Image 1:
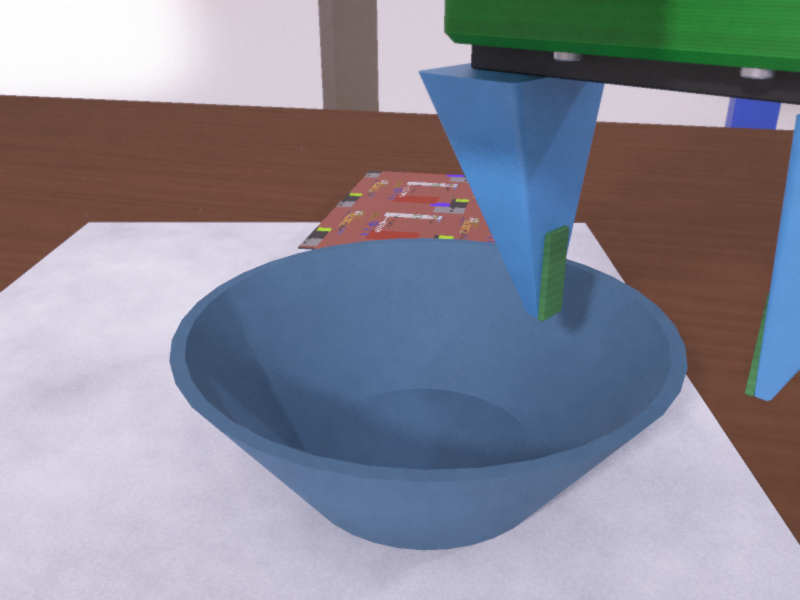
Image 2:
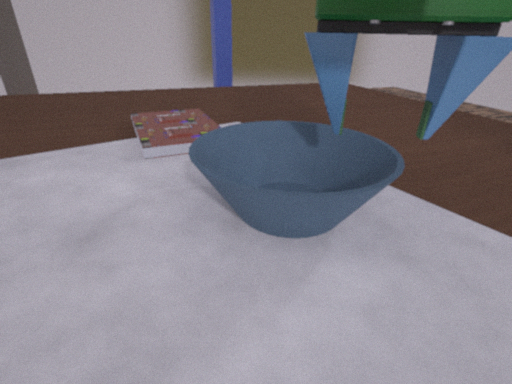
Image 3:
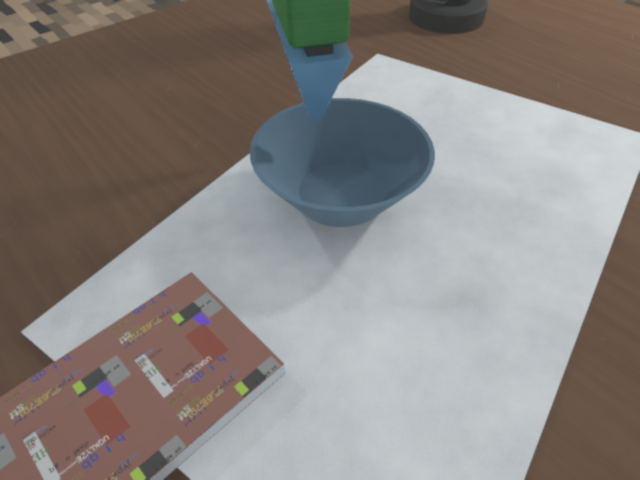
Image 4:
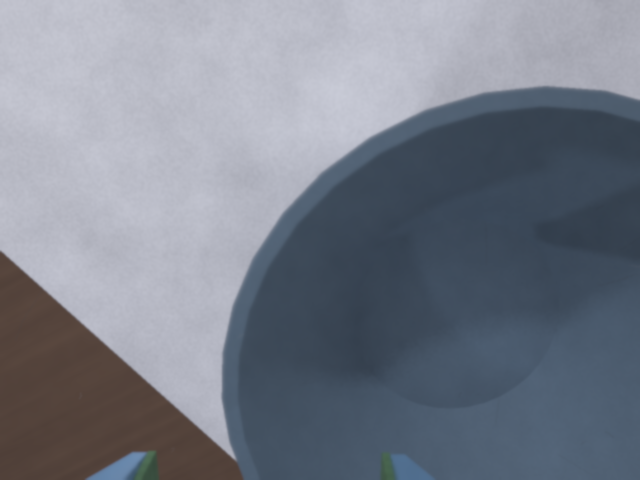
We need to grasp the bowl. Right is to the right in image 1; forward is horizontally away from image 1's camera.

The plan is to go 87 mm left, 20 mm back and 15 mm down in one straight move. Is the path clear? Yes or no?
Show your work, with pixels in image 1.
Path of the gripper's tip: (642, 348) to (233, 461)
Height above the table: 50 mm to 35 mm
After 41 mm, a finger hits the bowl at (552, 454).
Answer: No
